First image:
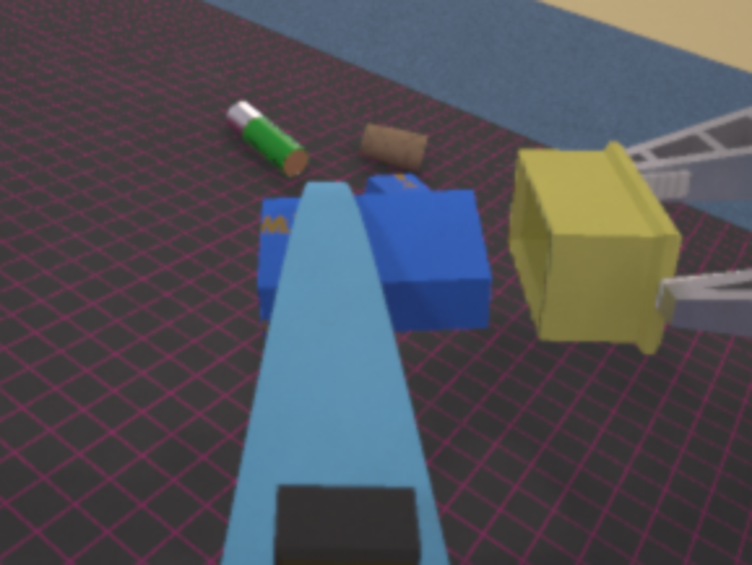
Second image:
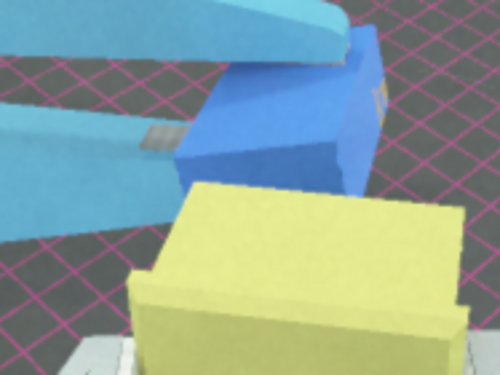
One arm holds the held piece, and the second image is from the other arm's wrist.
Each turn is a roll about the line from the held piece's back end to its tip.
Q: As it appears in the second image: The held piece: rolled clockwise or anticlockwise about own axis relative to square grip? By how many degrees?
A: Anticlockwise, 11 degrees
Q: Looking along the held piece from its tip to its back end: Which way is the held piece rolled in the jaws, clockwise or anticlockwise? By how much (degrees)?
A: Anticlockwise, 11 degrees
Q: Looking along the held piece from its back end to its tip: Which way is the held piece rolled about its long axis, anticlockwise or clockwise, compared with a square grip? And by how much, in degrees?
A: Clockwise, 11 degrees
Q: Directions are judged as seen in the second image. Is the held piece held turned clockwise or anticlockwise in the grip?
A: Anticlockwise
